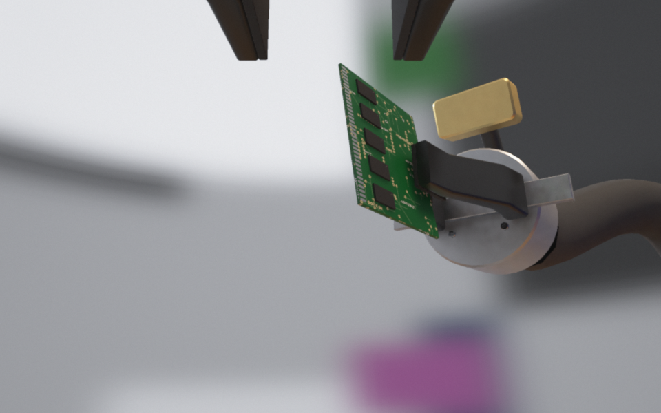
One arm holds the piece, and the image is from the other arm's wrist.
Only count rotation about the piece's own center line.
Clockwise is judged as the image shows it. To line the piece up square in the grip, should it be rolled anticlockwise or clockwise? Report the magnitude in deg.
clockwise, 10°

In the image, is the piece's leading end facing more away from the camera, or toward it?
toward
